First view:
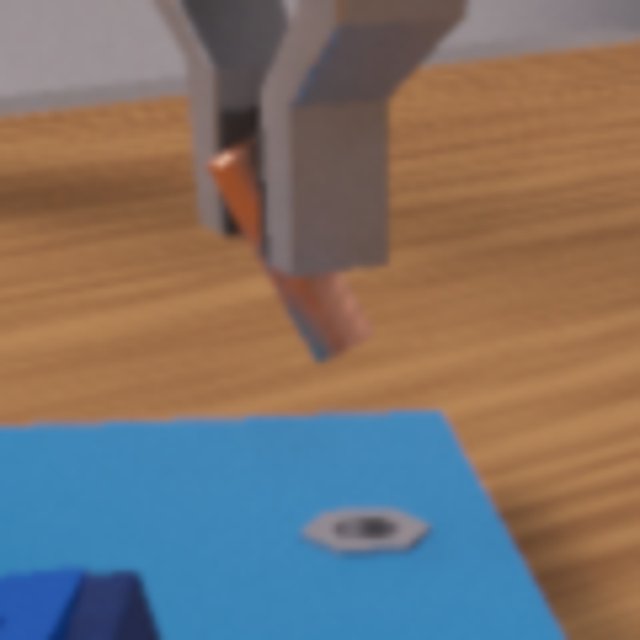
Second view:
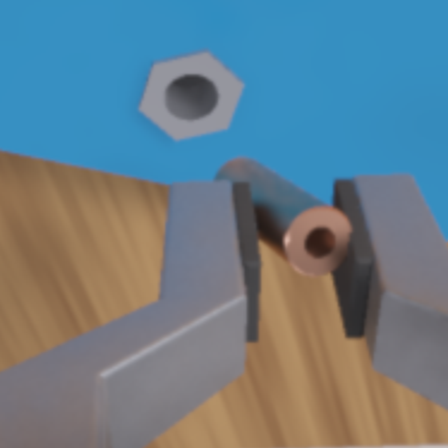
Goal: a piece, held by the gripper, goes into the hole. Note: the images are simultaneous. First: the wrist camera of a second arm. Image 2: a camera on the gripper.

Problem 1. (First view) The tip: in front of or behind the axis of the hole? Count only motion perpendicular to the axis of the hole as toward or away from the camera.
behind

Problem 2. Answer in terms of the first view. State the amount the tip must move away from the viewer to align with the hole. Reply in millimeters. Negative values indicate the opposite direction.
-5.6

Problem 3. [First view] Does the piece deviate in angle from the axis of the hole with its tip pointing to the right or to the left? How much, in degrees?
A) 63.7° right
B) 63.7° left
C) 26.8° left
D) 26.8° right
D

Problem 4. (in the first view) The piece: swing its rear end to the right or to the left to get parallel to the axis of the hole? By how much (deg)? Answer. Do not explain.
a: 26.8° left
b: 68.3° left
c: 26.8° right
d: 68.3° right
c
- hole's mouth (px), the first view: (366, 528)
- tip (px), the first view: (344, 346)
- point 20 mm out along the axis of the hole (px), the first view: (362, 384)
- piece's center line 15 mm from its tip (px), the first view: (288, 244)
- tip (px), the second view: (240, 186)
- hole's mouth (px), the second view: (191, 97)
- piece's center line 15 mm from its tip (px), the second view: (278, 213)
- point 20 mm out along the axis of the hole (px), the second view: (197, 172)
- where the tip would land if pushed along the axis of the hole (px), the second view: (228, 97)
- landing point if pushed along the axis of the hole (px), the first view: (348, 514)
